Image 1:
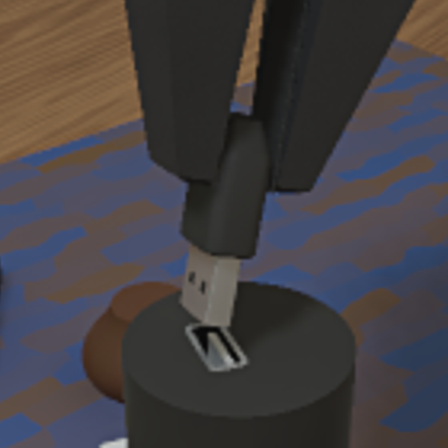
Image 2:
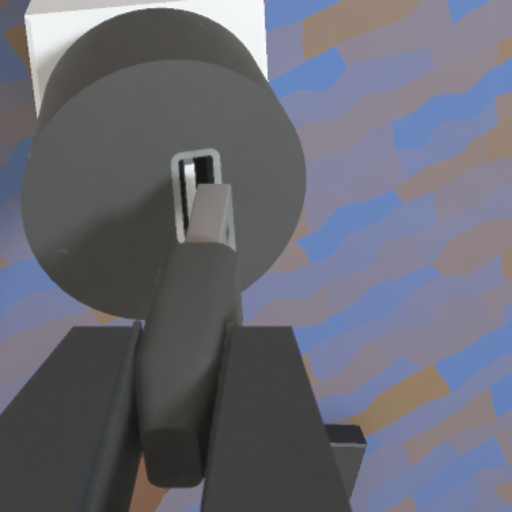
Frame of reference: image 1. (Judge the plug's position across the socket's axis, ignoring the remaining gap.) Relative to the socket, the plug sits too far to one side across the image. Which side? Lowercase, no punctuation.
left
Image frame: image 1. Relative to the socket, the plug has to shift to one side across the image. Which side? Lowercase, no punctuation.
right
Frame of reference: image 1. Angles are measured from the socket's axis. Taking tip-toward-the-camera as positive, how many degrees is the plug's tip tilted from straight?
18.2 degrees
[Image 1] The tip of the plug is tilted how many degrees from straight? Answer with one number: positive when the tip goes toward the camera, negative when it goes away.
+18.2°
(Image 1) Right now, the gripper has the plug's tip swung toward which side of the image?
Left
